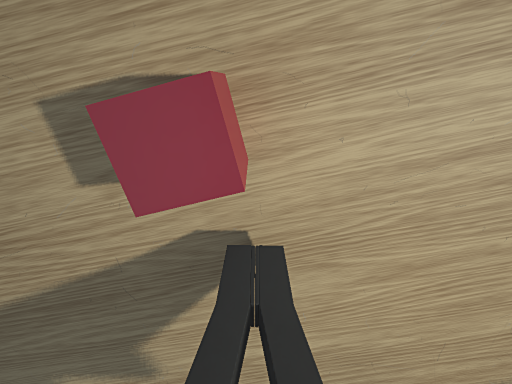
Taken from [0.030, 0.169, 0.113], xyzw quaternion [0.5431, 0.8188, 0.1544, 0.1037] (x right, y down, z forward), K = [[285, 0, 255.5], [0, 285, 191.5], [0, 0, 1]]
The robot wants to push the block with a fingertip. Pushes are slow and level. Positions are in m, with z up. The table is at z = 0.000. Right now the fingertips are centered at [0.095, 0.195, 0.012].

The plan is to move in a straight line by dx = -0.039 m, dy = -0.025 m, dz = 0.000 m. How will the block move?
It slides, and turns counterclockwise by about 20° (seen from above).

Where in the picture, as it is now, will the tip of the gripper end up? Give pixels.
[232, 152]

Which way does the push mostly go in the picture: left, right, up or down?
up

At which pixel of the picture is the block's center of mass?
[184, 138]

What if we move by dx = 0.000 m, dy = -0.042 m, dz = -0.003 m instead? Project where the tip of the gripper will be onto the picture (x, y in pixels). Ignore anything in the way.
[159, 220]

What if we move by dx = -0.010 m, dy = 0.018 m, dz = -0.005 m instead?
[302, 248]

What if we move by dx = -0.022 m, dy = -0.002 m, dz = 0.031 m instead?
[276, 258]
